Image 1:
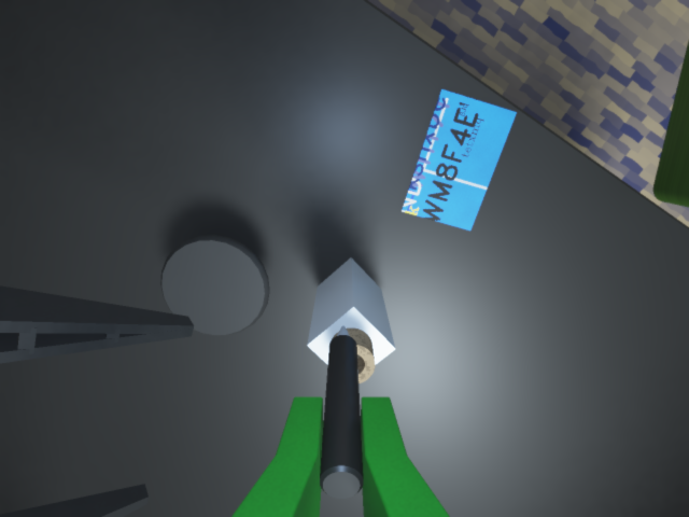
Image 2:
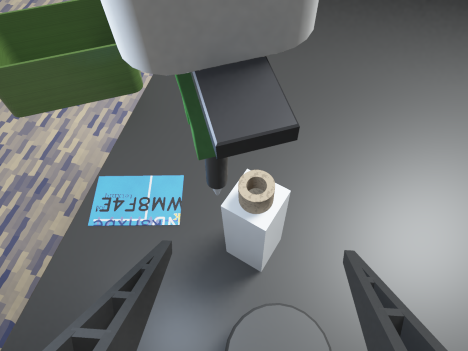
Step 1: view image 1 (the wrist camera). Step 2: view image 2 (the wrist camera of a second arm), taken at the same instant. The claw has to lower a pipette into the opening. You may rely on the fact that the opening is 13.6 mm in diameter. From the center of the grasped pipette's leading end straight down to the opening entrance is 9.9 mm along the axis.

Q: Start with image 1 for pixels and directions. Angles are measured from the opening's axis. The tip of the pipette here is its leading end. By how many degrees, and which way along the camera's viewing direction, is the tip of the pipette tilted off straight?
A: 3° toward the camera
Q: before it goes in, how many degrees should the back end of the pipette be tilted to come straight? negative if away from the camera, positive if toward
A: +3°
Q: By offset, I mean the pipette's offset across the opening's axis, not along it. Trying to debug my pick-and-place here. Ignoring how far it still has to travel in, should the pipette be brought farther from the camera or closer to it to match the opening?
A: Farther
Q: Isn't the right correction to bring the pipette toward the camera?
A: No
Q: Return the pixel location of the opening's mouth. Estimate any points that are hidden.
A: [351, 364]
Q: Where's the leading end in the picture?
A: [343, 327]
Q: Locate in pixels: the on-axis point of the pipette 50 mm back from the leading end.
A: [342, 400]
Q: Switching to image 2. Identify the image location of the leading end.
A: [217, 194]
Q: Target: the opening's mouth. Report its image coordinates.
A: [256, 185]
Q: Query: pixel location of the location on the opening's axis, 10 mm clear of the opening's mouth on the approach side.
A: [257, 177]
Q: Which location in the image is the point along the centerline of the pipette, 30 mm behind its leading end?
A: [216, 167]
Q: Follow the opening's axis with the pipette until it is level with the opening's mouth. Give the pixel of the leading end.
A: [218, 201]
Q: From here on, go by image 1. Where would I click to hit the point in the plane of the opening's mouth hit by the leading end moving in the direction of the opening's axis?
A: [343, 318]
